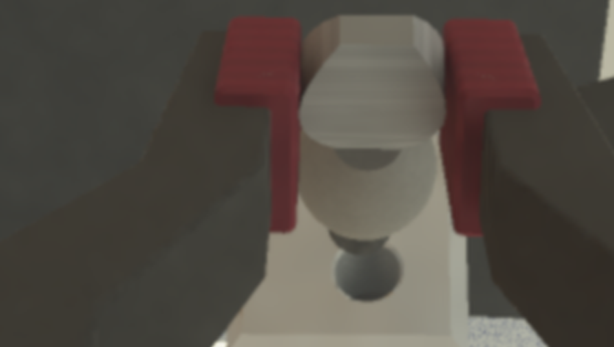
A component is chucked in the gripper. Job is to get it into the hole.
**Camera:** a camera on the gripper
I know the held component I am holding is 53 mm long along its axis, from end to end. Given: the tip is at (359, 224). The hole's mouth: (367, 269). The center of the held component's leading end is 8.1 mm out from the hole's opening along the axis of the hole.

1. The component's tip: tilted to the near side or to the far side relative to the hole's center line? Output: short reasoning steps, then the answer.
If it were straight, the component would be seen about 31° from end-on
It's seen about 16° from end-on
Its rear end leans 31 - 16 = 15° to the near side, so its tip points to the far side
Answer: far side

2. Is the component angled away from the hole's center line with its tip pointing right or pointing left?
left

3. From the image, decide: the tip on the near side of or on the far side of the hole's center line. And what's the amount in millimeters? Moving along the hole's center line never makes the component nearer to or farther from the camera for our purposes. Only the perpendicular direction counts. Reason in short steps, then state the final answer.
Tip at (359, 224), hole at (367, 269)
Gap along the axis ≈ 8.1 mm
Pushed straight in, it lands at (363, 260)
Its miss has a component of 9.3 px to the far side
Scale that way ≈ 7.74 px/mm
Offset = 9.3 / 7.74 = 1.2 mm
Answer: far side, 1.2 mm
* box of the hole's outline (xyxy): [334, 240, 400, 299]
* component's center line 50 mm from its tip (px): (375, 48)
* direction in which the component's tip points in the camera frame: [0.01, 0.43, 0.90]
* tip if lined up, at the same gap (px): (363, 233)
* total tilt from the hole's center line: 16 degrees
